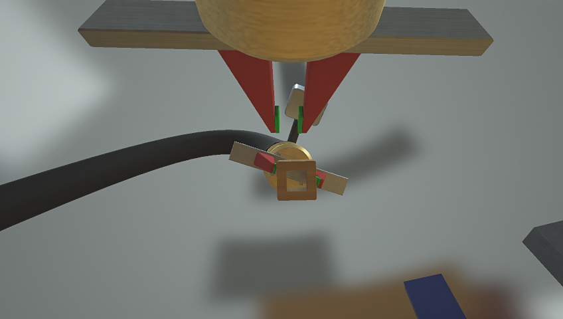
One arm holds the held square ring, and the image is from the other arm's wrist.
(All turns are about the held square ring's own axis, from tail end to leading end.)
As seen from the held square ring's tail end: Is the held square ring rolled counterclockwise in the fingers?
No

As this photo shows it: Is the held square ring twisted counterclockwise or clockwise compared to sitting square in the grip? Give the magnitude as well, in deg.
Counterclockwise, 20°
